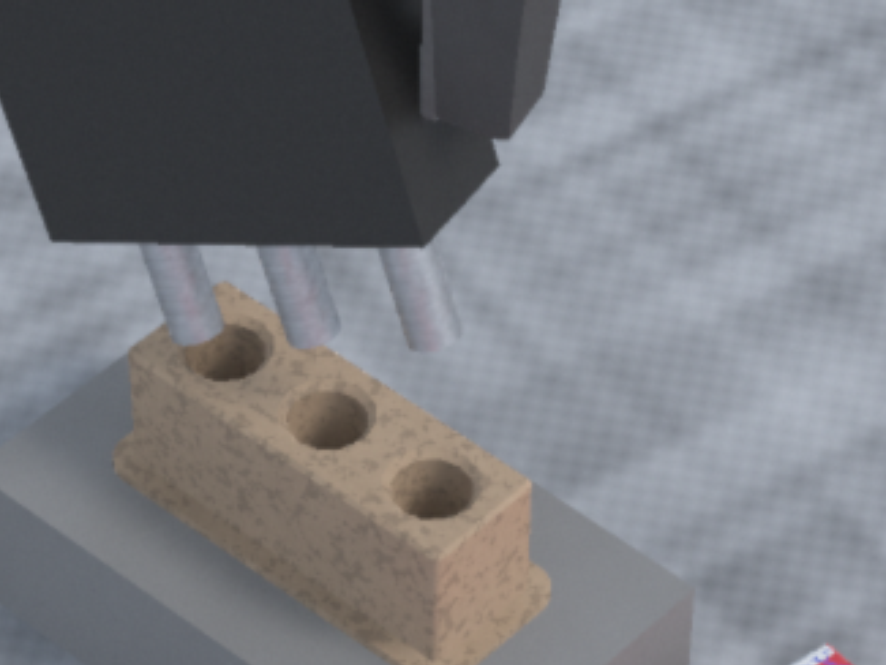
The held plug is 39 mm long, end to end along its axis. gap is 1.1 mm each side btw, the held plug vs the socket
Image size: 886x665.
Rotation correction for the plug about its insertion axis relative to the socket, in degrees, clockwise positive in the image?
+15

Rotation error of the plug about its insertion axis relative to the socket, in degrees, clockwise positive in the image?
-15

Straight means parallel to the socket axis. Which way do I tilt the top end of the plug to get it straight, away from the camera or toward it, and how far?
Toward the camera, 17 degrees

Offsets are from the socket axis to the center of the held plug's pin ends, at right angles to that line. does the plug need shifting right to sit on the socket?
yes

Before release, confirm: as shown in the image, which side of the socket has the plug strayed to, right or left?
Left

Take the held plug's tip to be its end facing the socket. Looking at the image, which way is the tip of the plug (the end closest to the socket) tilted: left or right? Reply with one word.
right

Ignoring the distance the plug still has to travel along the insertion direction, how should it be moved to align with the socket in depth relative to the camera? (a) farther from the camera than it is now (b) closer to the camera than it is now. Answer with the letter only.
b
